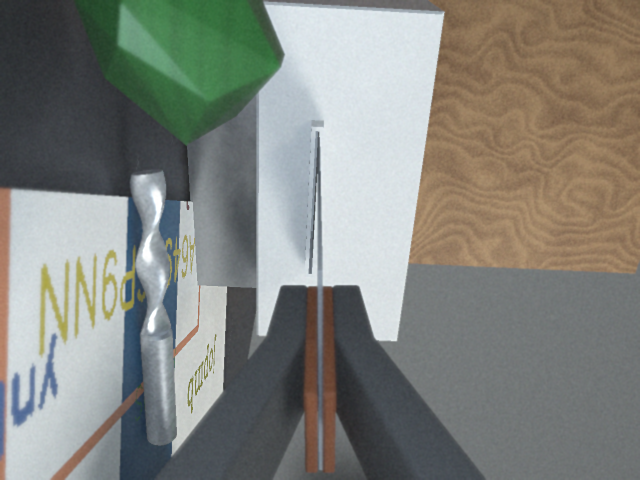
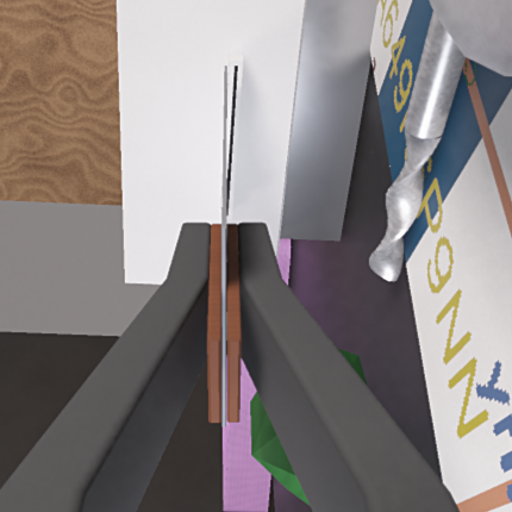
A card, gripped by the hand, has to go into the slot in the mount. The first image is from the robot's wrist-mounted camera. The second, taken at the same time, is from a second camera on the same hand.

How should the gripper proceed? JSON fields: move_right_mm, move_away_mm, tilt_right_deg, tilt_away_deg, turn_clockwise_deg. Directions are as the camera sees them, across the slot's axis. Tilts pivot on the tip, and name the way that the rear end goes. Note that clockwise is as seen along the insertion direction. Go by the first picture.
{"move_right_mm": -1.8, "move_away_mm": -1.2, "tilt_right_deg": 0, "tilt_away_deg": 1, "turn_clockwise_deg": 3}
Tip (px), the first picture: (318, 212)
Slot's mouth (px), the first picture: (313, 207)
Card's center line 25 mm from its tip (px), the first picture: (319, 246)
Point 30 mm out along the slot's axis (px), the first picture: (312, 249)
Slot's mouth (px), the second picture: (231, 145)
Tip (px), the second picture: (225, 145)
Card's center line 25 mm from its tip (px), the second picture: (225, 184)
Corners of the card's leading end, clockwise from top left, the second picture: (224, 69), (227, 69), (226, 211), (224, 211)
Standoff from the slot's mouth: 0.21 cm
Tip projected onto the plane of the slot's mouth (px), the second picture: (225, 142)
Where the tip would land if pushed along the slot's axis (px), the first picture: (318, 210)
